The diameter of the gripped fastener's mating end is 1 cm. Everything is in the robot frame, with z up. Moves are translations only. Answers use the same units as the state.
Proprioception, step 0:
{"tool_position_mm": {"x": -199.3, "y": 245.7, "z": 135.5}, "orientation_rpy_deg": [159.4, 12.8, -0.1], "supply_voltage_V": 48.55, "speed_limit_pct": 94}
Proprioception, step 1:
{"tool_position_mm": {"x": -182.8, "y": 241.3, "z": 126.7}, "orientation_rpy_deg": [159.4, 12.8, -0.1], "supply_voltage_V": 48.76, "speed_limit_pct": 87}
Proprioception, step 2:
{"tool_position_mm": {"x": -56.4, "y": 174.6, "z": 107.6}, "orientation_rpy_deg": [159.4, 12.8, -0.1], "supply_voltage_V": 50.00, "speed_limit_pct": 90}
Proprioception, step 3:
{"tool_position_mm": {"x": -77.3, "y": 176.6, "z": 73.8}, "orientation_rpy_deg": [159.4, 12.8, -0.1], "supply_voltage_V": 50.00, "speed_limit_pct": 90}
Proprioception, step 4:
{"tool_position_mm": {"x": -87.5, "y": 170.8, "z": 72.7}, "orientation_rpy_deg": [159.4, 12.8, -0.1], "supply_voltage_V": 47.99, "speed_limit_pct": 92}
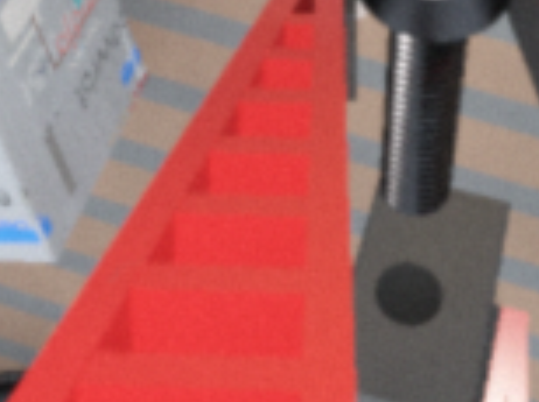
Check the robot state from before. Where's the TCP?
{"x": -87.5, "y": 170.8, "z": 72.7}

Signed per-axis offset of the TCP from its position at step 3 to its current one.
{"x": -10.2, "y": -5.8, "z": -1.1}

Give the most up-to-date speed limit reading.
92%
